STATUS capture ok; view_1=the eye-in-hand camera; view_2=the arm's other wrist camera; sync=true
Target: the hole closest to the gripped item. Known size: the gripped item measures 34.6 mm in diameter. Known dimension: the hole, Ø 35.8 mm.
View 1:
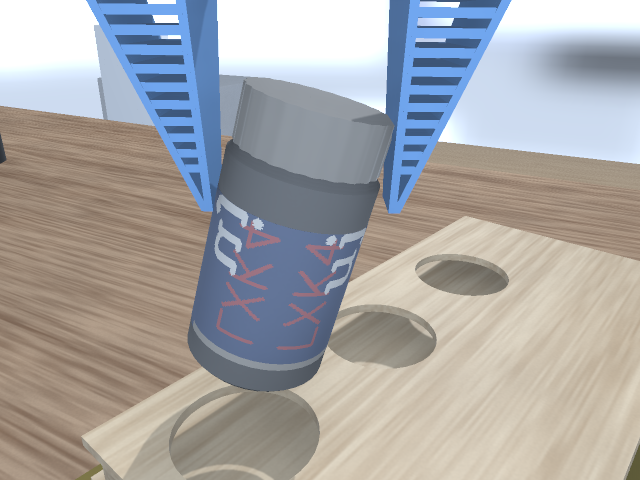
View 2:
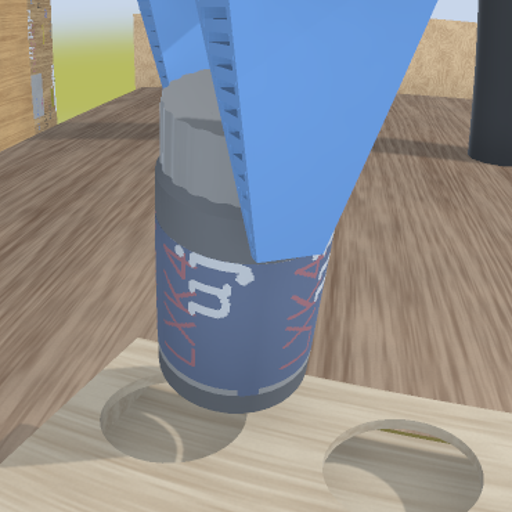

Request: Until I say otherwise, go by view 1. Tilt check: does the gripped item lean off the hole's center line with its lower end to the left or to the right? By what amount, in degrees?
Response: 14.6 degrees left
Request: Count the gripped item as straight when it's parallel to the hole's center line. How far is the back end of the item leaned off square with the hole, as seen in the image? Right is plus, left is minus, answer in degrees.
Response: 14.6°
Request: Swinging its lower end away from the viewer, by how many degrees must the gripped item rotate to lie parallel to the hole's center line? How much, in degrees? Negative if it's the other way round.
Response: -2.5
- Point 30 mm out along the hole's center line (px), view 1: (239, 325)
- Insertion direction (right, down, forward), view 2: [-0.01, 0.92, 0.40]
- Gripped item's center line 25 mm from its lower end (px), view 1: (276, 266)
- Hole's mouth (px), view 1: (245, 431)
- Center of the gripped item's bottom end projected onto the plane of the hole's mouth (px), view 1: (256, 389)
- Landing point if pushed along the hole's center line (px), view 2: (233, 404)
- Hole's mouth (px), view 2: (172, 413)
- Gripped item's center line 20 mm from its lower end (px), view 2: (238, 297)
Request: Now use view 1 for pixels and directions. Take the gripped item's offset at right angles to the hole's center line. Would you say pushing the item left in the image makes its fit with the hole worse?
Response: No
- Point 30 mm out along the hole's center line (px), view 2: (163, 304)
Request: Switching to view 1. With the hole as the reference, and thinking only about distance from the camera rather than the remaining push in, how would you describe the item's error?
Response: Further from the camera than the target
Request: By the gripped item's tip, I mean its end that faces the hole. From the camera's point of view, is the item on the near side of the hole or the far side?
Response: The far side.
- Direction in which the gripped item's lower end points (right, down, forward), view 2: [-0.10, 0.79, 0.60]
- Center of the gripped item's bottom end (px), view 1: (254, 350)
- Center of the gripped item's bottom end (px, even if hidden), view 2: (232, 361)
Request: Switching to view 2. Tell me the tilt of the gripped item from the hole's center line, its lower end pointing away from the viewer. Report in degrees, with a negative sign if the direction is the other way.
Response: 14.4
